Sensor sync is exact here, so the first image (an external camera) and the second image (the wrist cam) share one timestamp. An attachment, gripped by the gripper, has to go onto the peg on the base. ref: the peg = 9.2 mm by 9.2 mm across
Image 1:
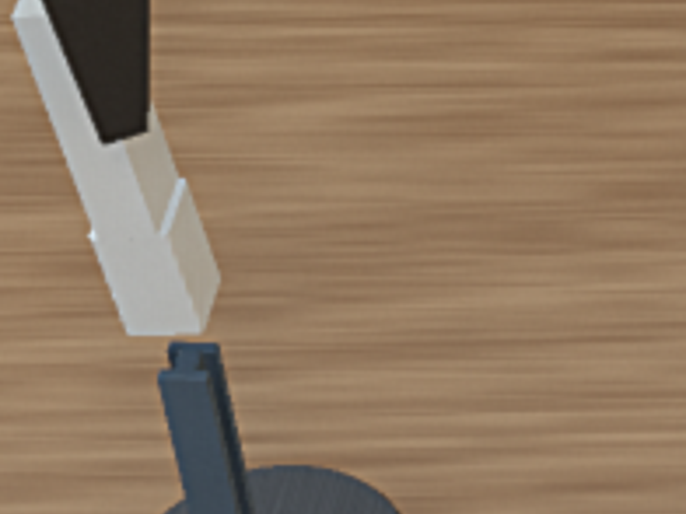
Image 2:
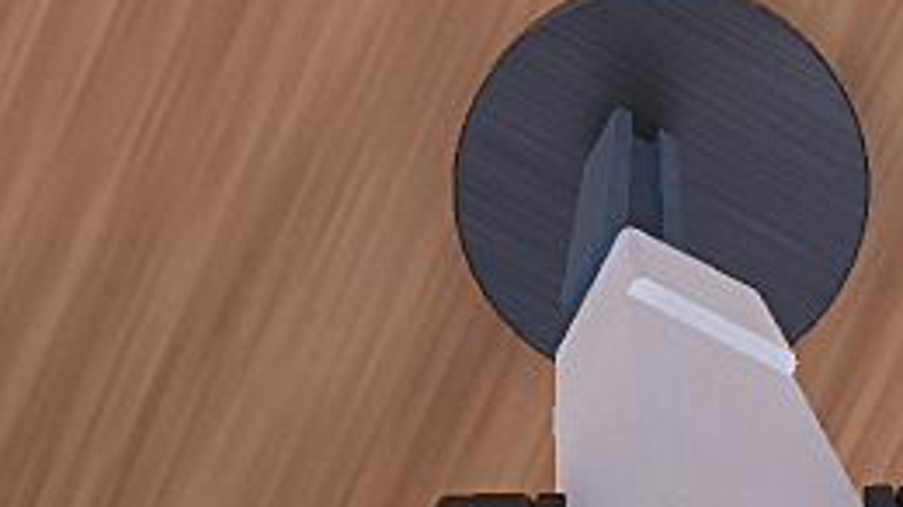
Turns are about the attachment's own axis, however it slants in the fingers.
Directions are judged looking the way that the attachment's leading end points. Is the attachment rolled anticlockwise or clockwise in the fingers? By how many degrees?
29° clockwise
